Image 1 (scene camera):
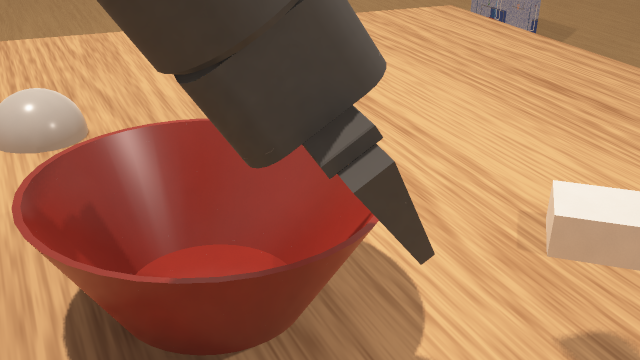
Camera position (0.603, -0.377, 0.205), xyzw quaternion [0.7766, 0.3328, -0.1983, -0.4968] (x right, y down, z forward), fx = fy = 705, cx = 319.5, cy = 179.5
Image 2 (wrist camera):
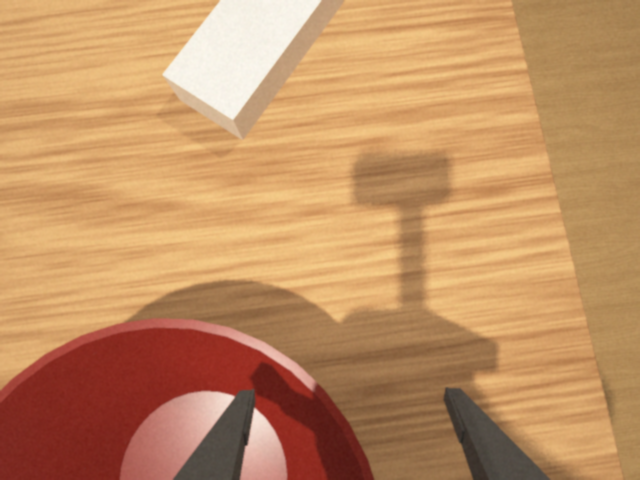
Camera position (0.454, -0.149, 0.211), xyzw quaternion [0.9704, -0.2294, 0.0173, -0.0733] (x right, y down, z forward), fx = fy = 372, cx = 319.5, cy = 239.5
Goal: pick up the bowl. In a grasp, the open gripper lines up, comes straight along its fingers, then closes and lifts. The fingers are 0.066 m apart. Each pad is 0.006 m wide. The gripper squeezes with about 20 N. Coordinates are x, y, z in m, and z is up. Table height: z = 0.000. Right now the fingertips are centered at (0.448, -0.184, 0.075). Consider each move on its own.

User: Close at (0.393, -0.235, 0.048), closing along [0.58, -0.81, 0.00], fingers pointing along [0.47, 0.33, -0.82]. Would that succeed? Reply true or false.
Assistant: false

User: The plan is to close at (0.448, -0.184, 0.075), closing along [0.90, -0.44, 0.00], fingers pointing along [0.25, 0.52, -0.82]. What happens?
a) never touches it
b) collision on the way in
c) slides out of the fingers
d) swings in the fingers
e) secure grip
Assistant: a
